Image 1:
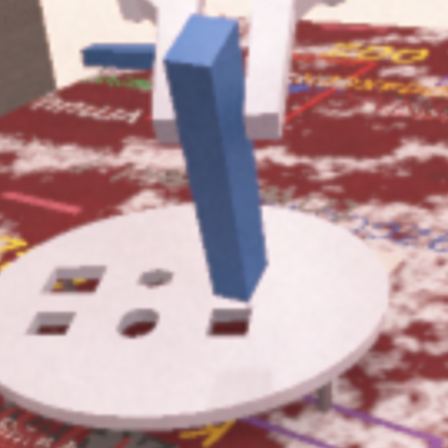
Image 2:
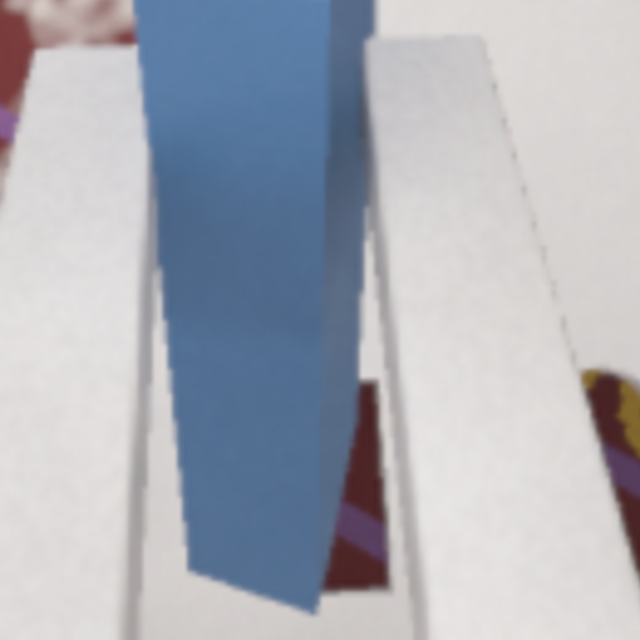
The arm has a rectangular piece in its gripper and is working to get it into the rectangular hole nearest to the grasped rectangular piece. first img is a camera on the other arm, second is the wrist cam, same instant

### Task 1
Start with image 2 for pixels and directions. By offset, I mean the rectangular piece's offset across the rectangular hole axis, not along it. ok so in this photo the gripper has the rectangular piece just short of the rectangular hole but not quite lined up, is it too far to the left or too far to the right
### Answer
too far to the left
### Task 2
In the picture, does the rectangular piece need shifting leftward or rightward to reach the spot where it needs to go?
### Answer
It needs shifting rightward.
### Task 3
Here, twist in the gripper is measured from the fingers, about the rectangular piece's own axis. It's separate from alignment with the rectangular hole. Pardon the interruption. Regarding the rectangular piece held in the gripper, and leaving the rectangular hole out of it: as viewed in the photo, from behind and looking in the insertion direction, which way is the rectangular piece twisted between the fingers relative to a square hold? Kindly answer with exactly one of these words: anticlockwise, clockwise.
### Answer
clockwise
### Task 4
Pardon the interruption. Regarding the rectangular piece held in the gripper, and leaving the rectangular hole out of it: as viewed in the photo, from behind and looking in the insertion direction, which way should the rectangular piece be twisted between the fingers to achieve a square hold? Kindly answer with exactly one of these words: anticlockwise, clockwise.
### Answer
anticlockwise
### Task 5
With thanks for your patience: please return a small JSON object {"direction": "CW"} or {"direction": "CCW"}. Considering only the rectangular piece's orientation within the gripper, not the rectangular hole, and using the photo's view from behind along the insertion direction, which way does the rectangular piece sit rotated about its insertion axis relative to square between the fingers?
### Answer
{"direction": "CW"}
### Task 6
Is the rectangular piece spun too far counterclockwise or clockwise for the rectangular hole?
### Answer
Clockwise
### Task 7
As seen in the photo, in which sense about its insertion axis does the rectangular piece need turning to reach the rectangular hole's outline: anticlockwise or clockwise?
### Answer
anticlockwise
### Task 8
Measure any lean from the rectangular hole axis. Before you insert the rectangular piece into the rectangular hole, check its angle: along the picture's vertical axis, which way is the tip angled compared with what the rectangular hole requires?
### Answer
Down
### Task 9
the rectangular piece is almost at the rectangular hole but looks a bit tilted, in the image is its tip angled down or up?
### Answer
its tip is angled down.
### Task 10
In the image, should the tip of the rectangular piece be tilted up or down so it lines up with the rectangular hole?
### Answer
up
